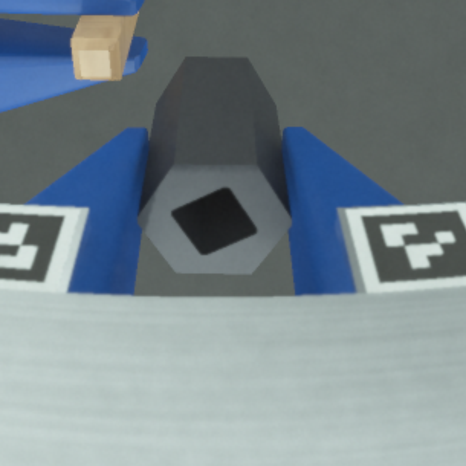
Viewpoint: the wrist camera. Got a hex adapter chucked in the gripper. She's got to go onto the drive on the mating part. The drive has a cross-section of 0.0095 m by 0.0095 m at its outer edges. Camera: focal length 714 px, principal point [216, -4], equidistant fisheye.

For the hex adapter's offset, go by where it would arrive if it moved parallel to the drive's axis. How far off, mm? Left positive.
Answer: -25 mm
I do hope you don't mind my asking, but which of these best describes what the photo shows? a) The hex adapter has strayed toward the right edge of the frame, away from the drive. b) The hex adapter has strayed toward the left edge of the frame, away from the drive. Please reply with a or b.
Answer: a
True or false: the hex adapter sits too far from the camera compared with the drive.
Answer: True
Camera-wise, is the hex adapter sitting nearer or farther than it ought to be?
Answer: farther
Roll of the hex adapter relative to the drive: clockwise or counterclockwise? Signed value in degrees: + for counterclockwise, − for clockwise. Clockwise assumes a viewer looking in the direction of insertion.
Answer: 29
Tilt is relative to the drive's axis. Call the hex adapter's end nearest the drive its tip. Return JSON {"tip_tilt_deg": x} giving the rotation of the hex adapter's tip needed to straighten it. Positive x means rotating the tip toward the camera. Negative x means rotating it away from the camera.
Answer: {"tip_tilt_deg": 6}
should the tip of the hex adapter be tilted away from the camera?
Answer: no
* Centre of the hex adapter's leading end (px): [216, 104]
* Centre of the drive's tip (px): [94, 63]
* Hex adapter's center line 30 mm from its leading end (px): [215, 190]
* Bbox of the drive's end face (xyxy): [73, 45, 116, 81]
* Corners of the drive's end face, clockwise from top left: [73, 45], [113, 46], [116, 81], [77, 80]
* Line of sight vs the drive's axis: 32°
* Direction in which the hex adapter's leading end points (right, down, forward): [0.01, -0.32, 0.95]
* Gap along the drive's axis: 1 mm
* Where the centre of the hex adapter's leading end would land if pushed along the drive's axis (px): [216, 100]
